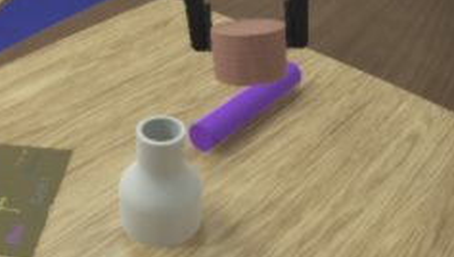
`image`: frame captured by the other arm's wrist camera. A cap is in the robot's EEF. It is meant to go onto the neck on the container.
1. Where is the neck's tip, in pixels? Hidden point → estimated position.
(161, 129)
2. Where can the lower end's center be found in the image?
(250, 75)
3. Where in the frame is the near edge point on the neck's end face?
(159, 144)
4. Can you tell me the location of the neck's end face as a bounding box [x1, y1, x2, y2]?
[137, 115, 185, 144]
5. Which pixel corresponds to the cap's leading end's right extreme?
(287, 72)
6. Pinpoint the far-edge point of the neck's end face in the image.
(163, 116)
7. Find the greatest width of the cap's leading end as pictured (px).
73 px
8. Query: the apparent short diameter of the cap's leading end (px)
22 px
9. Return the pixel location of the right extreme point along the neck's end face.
(185, 130)
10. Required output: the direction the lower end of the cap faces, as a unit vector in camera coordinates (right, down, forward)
[0.13, 0.92, 0.37]
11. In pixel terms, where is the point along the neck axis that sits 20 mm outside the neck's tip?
(161, 91)
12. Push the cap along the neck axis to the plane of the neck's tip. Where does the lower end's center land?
(241, 165)
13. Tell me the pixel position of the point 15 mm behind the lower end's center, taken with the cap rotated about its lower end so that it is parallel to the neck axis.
(254, 38)
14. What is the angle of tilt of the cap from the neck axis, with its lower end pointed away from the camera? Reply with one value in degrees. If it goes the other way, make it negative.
-13.5
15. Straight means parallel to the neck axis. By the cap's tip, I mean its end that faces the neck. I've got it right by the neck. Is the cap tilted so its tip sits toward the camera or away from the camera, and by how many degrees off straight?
Tip toward the camera, 13.5°
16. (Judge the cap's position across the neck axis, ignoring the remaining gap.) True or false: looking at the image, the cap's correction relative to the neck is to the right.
False
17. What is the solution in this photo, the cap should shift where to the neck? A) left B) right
A
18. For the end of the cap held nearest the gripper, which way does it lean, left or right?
left
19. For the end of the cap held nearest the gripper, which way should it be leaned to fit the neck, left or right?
right
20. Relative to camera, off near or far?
Near
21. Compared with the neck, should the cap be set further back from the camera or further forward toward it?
Further back
